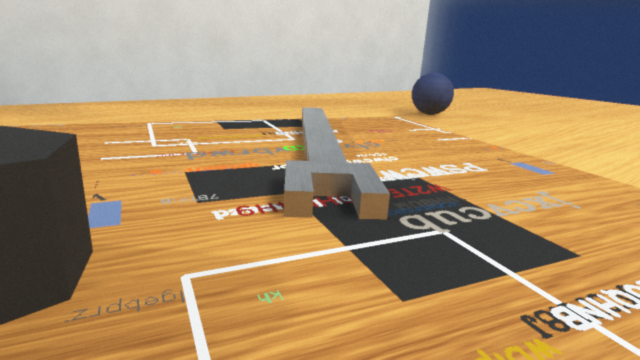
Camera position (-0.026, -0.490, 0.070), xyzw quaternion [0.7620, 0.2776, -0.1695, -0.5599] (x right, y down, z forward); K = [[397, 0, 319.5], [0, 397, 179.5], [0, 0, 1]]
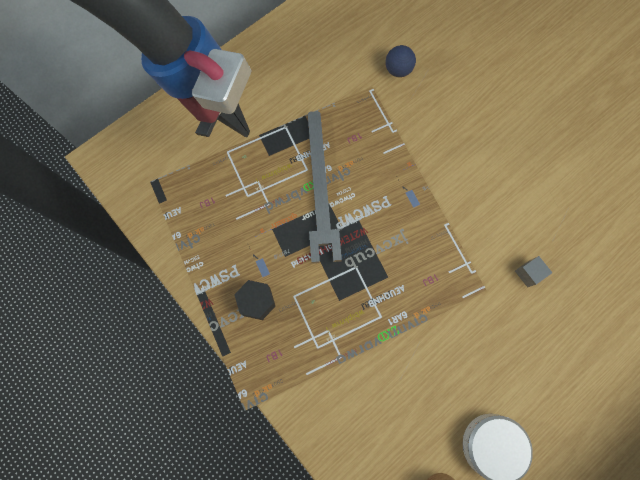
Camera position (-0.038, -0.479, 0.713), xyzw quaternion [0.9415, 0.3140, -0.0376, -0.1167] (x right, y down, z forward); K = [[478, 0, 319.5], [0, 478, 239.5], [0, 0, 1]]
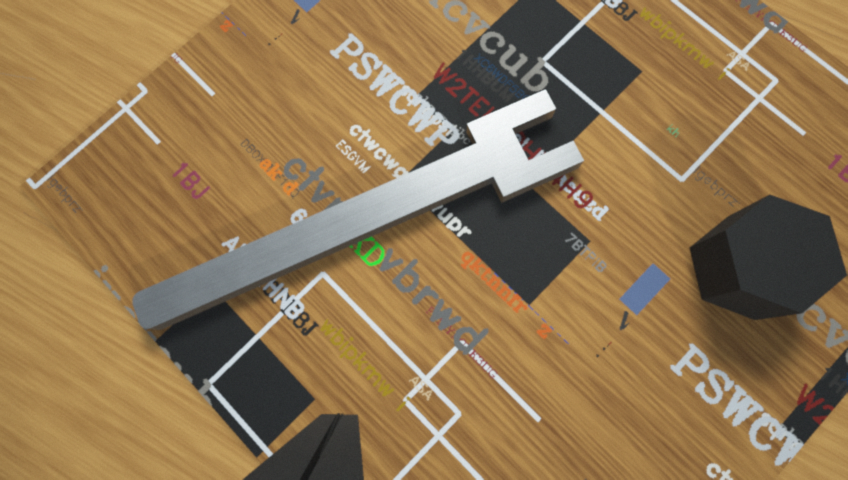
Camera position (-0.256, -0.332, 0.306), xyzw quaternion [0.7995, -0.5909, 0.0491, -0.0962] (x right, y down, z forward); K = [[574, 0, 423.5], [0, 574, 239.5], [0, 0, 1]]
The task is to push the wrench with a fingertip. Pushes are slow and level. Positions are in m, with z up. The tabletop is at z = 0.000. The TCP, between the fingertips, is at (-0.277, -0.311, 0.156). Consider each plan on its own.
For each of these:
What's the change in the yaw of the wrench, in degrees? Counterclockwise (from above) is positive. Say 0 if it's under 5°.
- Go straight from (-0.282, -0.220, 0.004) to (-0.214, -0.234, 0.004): -10
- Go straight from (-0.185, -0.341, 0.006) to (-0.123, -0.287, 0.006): 22
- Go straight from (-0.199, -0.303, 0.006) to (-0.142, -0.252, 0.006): 25
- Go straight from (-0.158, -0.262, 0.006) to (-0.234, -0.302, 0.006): -28
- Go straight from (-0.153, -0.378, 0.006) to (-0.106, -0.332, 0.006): 18
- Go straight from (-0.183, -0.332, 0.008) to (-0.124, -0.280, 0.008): 24
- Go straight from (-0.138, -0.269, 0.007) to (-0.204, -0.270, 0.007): 0
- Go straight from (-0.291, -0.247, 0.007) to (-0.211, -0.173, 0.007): -23
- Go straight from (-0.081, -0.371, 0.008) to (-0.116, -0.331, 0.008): 0
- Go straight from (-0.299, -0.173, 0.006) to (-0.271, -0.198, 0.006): 0
